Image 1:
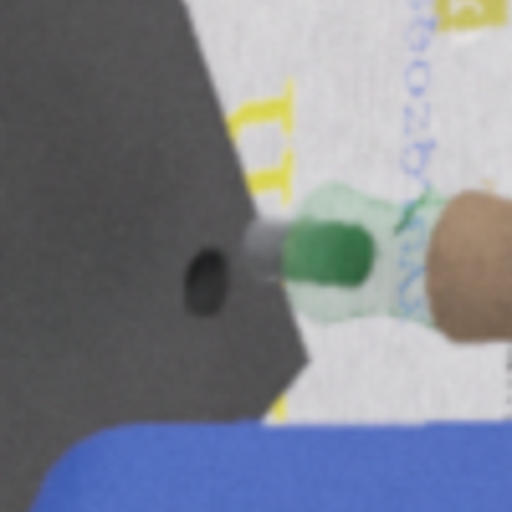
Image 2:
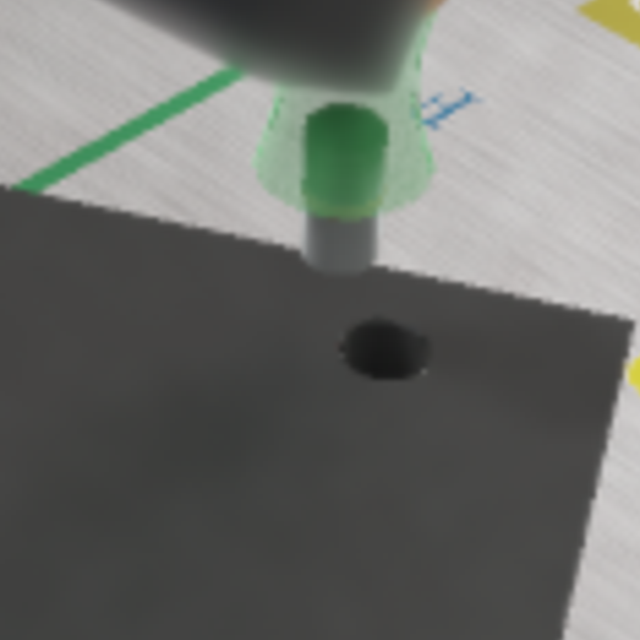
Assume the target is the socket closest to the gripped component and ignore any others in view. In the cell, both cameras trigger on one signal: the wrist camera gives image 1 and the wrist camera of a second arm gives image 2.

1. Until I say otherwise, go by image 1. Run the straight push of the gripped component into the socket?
No. Tilt the gripped component's back end 3° down in the image and 2° farther from the camera, pivoting on its leading end. Shift the gripped component 4.0 mm down in the image and 2.0 mm farther from the camera. Then push it straight in.
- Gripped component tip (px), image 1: (261, 246)
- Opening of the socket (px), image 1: (207, 283)
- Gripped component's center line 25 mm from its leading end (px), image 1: (498, 269)
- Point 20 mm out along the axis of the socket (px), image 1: (389, 314)
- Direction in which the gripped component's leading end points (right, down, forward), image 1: [-0.84, -0.01, 0.55]
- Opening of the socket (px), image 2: (384, 349)
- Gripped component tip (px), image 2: (340, 251)
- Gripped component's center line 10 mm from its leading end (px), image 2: (345, 132)
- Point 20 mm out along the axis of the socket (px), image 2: (416, 119)
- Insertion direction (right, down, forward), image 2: [-0.08, 0.62, 0.78]
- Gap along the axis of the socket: 6.8 mm
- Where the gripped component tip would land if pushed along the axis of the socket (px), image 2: (331, 325)
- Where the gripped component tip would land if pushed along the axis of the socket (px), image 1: (202, 237)

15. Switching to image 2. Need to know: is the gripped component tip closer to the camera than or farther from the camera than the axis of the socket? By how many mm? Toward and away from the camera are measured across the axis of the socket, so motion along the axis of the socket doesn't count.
Farther, 1.9 mm

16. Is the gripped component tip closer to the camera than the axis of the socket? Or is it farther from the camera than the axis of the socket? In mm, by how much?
Farther, 1.9 mm

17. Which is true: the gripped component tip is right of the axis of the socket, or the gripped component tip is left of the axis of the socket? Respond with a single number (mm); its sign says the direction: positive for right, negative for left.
-4.1
